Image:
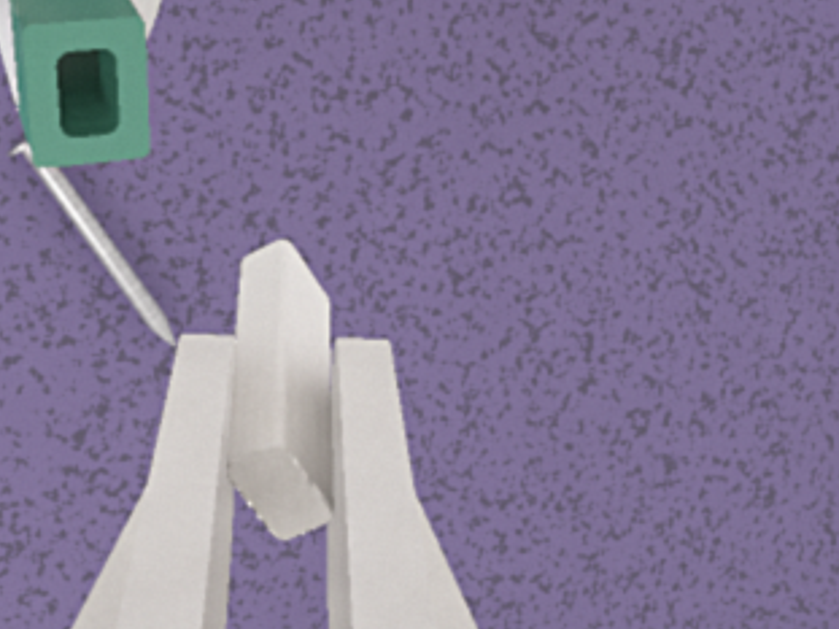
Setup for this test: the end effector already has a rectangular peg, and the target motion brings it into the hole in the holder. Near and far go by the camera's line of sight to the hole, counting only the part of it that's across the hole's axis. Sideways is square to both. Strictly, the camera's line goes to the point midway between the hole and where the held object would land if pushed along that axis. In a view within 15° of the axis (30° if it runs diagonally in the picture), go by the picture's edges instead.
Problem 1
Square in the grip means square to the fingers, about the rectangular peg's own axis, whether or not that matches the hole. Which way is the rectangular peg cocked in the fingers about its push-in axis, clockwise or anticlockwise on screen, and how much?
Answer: anticlockwise, 32°

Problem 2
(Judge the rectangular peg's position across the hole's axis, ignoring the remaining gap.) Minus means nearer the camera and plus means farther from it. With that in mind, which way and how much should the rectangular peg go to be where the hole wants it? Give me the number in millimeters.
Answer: -16 mm

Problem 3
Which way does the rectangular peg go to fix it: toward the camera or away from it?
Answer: Toward the camera, 16 mm.

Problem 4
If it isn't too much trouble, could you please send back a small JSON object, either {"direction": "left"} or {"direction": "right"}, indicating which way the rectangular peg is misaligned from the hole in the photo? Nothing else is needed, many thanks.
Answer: {"direction": "right"}

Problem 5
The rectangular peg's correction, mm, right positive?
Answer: -10 mm

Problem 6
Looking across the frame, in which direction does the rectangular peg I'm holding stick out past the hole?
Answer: To the right.

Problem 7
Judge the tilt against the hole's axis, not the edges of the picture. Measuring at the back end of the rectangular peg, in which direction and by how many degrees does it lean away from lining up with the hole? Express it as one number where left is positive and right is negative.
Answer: +17°

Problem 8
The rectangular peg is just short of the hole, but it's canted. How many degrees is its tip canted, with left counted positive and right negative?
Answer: -17°

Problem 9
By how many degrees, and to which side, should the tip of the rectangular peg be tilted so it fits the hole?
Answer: 17° to the left

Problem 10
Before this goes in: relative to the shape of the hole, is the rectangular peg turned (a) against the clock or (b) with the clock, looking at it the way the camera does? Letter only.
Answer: a
